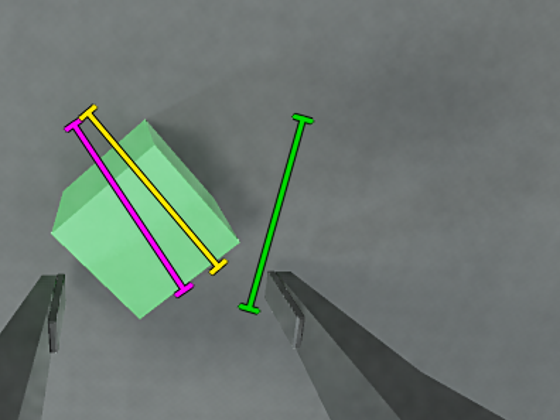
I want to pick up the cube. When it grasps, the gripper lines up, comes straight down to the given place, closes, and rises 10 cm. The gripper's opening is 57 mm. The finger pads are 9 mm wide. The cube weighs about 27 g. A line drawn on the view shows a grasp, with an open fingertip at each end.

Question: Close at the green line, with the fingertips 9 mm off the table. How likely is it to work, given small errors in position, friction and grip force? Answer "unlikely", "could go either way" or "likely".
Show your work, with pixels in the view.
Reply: Open fingertips: (249, 308) and (302, 118)
Way in: clear.
Between the pads: nothing. They close 11 mm to the side of it.
Answer: unlikely
